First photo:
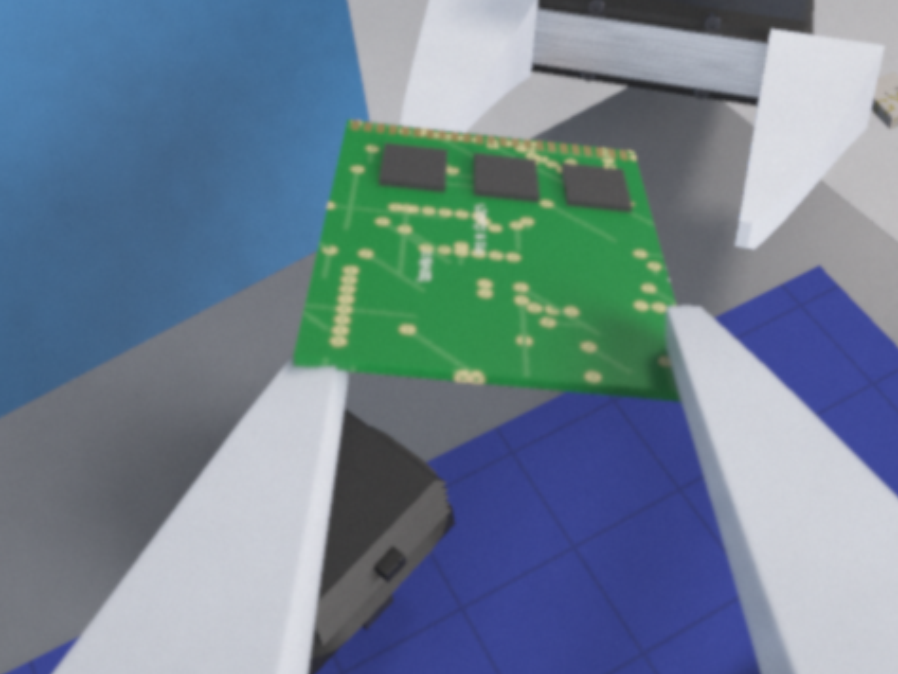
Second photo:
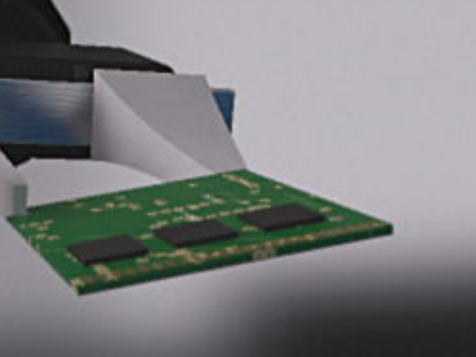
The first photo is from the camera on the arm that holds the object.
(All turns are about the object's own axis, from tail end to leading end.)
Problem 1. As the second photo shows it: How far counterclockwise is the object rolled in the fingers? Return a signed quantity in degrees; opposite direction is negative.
+11.1
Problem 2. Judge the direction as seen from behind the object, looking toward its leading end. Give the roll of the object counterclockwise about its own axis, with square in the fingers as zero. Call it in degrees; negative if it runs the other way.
-11.1
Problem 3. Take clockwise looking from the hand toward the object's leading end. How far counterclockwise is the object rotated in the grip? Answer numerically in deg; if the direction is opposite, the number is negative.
-11.1
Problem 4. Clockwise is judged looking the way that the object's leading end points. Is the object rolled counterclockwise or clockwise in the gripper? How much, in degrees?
Clockwise, 11.1°
